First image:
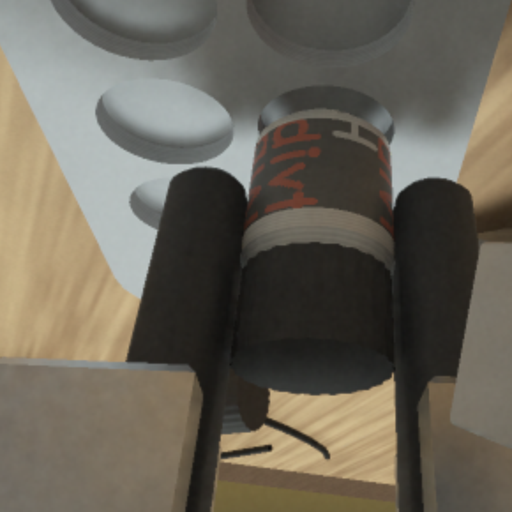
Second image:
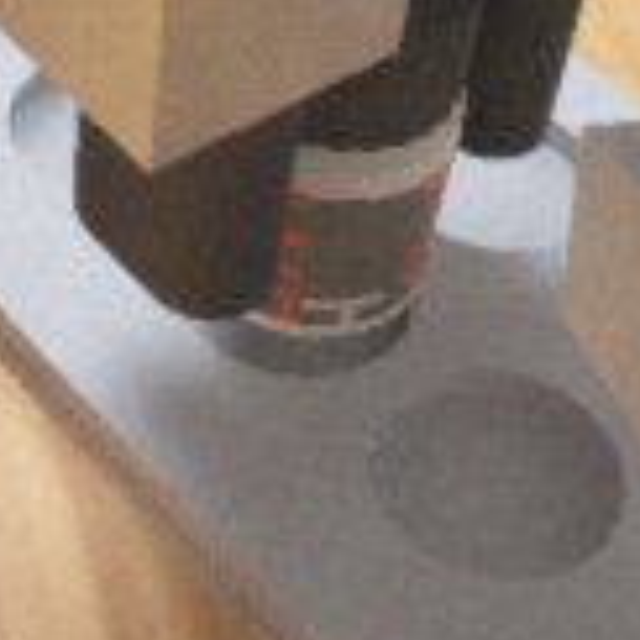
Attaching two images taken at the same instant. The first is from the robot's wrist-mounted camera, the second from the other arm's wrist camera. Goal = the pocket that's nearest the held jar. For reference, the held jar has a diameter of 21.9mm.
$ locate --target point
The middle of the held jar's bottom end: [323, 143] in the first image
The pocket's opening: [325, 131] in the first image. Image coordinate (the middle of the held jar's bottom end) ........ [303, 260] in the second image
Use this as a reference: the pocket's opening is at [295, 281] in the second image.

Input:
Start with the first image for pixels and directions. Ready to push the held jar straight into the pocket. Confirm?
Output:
Yes. It's lined up and straight, so push it straight in.
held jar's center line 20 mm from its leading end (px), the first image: [317, 256]
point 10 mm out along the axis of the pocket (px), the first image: [323, 181]
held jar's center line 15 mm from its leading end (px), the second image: [325, 140]
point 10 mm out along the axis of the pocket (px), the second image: [309, 205]
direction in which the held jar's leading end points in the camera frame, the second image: [-0.02, 0.73, 0.68]
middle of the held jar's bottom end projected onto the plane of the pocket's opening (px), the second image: [300, 281]
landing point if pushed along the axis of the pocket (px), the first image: [324, 130]
